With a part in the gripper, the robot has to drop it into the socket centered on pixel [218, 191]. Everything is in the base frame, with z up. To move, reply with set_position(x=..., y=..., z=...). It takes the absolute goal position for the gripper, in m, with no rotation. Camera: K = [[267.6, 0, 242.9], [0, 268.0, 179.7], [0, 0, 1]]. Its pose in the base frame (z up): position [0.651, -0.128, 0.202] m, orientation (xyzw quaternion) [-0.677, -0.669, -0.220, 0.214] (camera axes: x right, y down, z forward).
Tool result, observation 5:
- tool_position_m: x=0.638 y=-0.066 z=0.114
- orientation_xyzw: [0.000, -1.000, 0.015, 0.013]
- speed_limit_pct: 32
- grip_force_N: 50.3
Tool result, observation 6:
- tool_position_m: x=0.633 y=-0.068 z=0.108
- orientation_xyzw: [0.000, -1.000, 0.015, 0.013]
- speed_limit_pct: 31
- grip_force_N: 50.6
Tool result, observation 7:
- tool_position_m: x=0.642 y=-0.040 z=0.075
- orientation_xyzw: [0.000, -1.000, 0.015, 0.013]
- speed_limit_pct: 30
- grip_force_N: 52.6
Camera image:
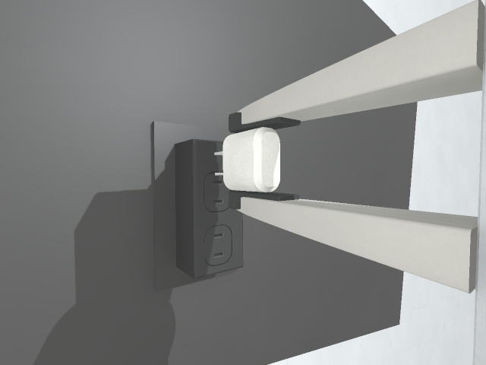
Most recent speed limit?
30%
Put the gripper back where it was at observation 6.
set_position(x=0.633, y=-0.068, z=0.108)
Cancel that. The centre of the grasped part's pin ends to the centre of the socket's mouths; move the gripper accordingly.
set_position(x=0.660, y=-0.038, z=0.070)
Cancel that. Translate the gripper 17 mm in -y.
set_position(x=0.642, y=-0.057, z=0.075)
